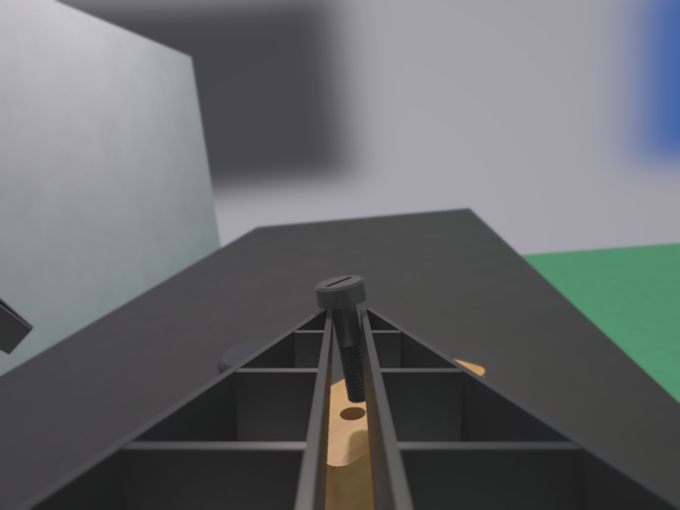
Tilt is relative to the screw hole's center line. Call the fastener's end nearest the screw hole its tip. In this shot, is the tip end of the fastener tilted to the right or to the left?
It's tilted to the right.

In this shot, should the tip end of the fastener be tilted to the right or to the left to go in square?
It should be tilted to the left.

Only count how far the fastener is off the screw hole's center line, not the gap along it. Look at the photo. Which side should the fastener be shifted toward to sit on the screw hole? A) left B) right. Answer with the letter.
A

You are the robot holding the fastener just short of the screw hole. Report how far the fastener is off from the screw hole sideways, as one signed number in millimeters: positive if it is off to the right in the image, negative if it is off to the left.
+2.9 mm

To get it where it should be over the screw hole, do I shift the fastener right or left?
left

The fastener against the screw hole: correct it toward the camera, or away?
away

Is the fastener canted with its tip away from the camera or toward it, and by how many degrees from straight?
Tip toward the camera, 2°
